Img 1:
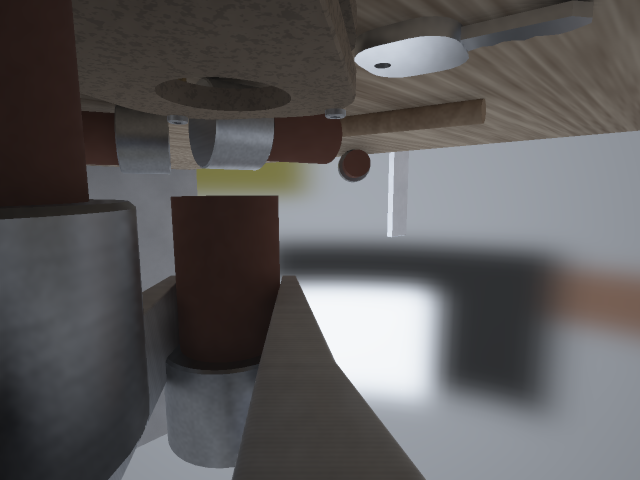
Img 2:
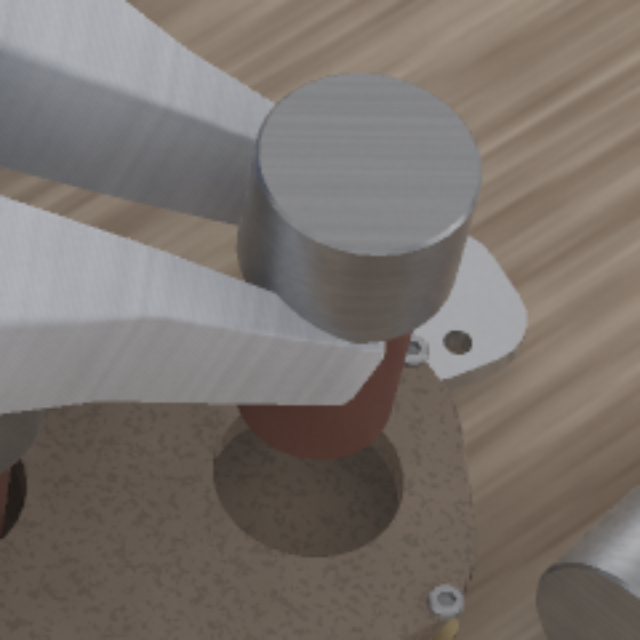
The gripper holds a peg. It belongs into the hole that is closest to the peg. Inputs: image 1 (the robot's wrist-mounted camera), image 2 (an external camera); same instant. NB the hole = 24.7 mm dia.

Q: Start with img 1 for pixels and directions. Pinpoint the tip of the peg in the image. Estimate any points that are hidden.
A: (226, 196)

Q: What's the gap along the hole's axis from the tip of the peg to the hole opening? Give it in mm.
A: 18.6 mm

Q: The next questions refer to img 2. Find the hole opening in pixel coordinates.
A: (308, 475)

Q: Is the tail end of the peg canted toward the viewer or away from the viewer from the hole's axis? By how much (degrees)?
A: away, 0.3°

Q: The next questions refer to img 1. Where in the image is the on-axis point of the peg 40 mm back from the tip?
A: (234, 391)

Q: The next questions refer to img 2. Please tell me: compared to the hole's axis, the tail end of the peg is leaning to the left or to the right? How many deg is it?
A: left, 0.1°

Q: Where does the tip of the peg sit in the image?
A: (313, 393)

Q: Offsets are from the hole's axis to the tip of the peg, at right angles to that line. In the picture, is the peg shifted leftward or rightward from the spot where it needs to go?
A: It's shifted leftward.

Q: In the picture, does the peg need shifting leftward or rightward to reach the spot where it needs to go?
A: It needs shifting rightward.

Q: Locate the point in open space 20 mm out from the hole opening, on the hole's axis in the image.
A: (330, 388)

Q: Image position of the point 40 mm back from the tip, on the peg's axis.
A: (360, 197)

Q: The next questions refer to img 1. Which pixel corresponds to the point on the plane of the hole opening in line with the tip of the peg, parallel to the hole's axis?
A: (222, 94)

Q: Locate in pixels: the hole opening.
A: (226, 97)

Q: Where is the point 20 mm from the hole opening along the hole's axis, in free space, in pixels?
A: (229, 203)

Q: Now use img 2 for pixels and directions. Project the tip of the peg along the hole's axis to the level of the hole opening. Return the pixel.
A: (293, 474)
